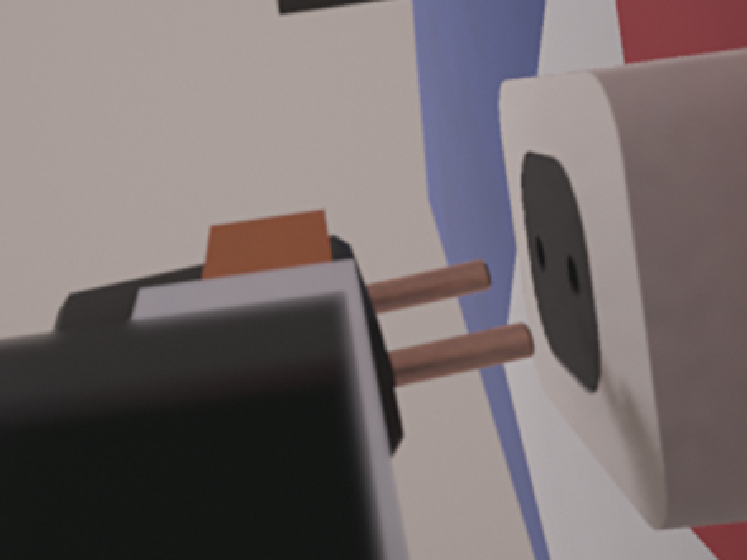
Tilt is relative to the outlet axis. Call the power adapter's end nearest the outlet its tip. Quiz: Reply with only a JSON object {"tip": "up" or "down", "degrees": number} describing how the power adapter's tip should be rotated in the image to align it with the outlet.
{"tip": "down", "degrees": 5}

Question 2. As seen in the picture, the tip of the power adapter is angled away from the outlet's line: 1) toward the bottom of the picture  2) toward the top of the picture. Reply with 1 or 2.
2

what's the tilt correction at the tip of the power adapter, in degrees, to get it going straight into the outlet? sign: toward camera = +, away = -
+2°

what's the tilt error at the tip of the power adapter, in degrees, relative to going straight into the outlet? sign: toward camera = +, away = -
-2°

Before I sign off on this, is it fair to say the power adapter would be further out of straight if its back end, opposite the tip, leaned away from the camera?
No

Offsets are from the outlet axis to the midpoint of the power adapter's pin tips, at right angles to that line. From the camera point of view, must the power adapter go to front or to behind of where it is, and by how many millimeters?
To behind, 7.1 mm

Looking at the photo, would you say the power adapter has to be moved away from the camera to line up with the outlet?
Yes

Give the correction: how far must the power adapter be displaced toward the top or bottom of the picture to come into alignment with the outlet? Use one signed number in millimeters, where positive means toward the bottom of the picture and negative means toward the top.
-4.4 mm

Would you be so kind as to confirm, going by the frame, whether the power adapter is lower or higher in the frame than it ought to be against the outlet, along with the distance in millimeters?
Lower, 4.4 mm

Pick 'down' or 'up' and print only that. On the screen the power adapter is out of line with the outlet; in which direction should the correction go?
up
